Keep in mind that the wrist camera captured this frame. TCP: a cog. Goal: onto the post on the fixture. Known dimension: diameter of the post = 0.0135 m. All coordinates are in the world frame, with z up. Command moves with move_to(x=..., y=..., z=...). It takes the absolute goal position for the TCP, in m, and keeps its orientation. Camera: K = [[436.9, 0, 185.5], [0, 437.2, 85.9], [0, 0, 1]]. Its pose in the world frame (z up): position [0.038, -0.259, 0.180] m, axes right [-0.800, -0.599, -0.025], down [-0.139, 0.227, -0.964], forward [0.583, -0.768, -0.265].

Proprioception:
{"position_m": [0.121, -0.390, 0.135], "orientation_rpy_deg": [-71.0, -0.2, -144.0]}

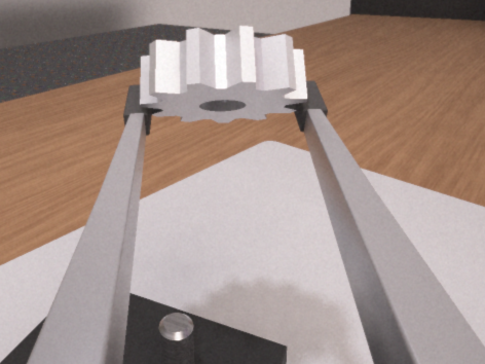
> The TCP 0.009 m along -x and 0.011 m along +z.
move_to(x=0.112, y=-0.390, z=0.146)
